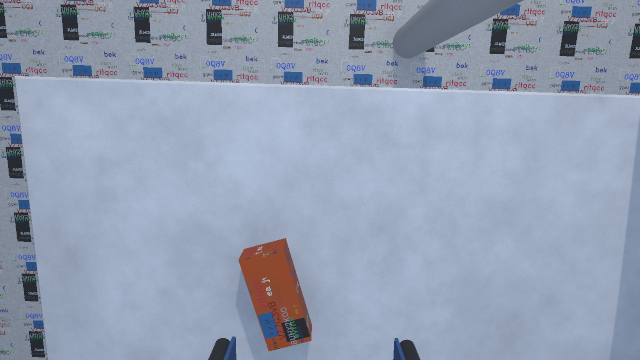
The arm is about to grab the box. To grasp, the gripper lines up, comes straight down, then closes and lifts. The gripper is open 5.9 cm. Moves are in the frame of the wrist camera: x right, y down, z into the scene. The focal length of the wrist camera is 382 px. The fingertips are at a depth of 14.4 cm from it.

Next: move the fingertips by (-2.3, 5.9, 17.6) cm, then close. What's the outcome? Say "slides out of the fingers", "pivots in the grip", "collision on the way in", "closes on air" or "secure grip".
secure grip
